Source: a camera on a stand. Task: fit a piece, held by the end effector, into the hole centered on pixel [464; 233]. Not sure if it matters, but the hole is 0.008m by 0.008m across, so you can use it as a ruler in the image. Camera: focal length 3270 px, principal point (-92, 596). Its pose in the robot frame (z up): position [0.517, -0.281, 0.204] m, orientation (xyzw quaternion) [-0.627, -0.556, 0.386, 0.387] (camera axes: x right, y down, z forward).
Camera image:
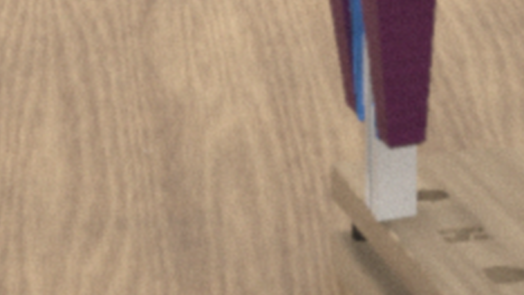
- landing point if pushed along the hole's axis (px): (390, 219)

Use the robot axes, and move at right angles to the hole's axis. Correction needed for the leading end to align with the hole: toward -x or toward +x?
+x
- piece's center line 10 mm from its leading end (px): (390, 160)

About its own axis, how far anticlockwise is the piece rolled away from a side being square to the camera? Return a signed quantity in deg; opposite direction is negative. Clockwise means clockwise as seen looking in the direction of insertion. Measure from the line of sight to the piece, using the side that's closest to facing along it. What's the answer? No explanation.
17

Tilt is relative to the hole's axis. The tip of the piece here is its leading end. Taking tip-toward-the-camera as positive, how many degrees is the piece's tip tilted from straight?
-10 degrees

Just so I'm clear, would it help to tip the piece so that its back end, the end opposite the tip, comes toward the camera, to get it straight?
No

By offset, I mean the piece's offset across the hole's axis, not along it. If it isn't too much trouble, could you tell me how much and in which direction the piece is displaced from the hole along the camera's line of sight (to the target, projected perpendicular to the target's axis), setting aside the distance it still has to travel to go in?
9 mm away from the camera

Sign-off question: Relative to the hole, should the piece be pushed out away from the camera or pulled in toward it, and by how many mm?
In toward the camera, 9 mm
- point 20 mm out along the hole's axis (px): (465, 126)

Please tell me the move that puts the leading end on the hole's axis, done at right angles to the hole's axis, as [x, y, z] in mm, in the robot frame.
[11.8, 10.8, 0.0]

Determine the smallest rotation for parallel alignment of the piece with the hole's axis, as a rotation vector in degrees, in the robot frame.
[-3, -10, 0]
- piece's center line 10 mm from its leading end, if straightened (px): (391, 156)

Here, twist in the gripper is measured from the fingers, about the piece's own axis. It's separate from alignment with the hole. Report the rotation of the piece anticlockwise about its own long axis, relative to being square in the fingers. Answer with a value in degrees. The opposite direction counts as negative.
0
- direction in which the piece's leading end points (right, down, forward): [0.09, 0.83, 0.55]
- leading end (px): (390, 209)

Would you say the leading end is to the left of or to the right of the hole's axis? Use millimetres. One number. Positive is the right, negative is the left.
-13

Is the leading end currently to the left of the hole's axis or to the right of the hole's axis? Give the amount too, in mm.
left, 13 mm

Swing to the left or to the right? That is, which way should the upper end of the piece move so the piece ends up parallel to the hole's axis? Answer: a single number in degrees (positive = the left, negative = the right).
0
